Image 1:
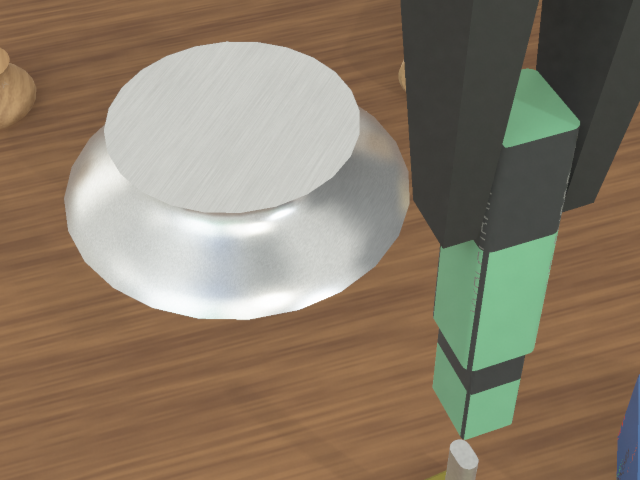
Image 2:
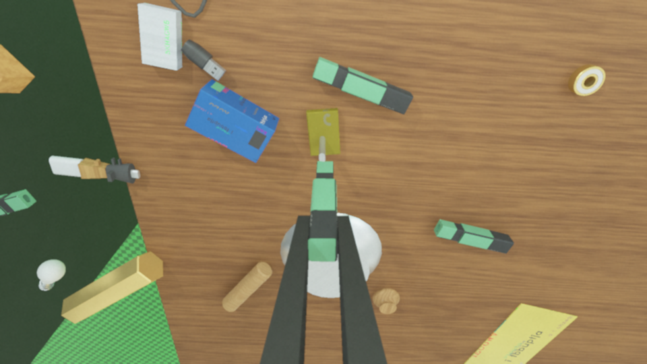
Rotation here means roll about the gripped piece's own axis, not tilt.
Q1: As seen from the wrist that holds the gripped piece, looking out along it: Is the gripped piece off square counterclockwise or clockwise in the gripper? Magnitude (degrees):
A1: 0°

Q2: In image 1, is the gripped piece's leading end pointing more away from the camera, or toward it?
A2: Away
